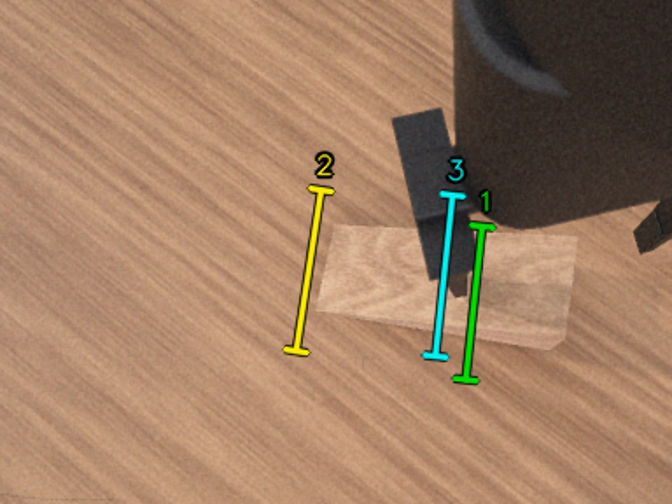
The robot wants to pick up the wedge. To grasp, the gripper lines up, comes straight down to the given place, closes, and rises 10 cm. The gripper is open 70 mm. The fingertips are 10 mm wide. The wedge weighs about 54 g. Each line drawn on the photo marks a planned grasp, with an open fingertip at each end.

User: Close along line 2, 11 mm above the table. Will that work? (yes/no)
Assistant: no
